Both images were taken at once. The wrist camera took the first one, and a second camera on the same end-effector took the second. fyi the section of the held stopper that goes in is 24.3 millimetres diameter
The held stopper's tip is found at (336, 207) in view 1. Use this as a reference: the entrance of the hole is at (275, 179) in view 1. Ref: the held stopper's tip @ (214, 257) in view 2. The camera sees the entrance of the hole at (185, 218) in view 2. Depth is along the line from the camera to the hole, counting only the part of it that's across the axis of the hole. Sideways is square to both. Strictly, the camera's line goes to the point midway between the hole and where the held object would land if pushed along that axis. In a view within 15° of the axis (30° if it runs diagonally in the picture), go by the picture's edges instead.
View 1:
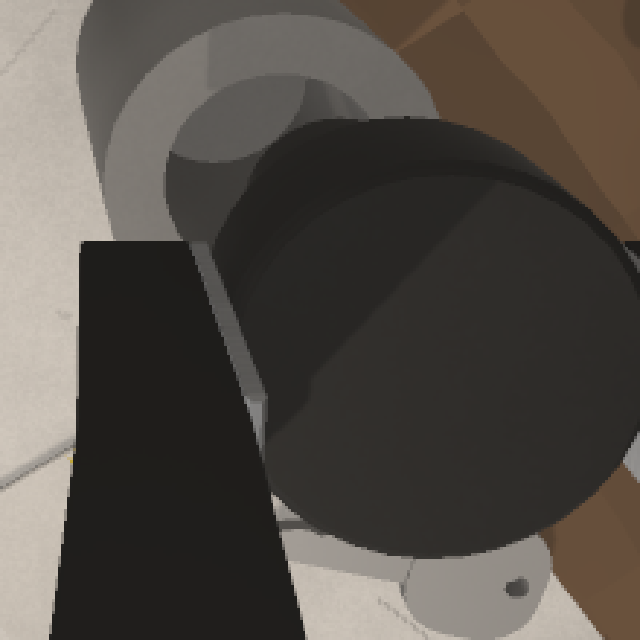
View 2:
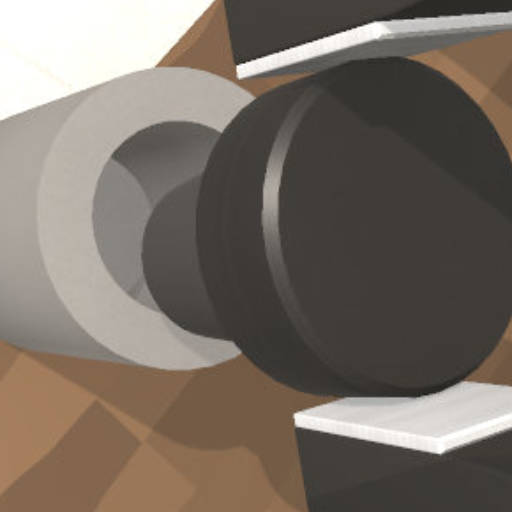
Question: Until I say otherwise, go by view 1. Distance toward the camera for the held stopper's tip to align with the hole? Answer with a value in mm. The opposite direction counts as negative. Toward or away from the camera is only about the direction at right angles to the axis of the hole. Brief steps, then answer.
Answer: View 1: tip at (336, 207), hole at (275, 179)
View 2: tip at (214, 257), hole at (185, 218)
Let g be the gap along the axis, d the offset away from view 1's camera, and s the offset to the right in view 1
s ≈ 4.1 mm
In view 1 it looks 5.6 mm out along the axis: 0.43 g + 0.9 d - 0.03 s = 5.6
In view 2 it looks 3.0 mm out along the axis: 0.44 g - 0.72 d + 0.53 s = 3.0
Solving: g = 6.9 mm, d = 3.1 mm
Answer: +3.1
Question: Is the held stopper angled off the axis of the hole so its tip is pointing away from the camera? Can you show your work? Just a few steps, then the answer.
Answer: Tip at (336, 207)
30 mm back along its center line: (412, 327)
If it were straight, that would be at (430, 350)
The difference has a component of 28.3 px toward the camera
At about 10.53 px/mm, that's 28.3 / 10.53 = 2.7 mm
Its back end leans asin(2.7 / 30) = 5° that way, so its tip points away from the camera
Answer: yes
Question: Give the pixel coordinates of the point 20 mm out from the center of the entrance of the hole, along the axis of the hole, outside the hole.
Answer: (320, 258)
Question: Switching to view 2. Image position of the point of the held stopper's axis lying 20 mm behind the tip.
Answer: (307, 242)
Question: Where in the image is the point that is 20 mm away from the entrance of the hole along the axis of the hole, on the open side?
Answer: (263, 210)
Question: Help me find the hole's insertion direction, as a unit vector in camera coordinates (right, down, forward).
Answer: [-0.58, 0.00, 0.82]
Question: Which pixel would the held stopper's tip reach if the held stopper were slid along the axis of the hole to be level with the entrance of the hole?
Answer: (189, 258)
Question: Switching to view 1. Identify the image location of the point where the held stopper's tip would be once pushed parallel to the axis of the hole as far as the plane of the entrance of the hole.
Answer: (320, 182)
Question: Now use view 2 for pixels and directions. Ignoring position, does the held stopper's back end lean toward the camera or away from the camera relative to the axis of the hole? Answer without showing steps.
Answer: away
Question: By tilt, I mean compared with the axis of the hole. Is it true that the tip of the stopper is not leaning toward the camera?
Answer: No
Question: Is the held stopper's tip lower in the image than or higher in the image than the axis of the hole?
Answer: lower
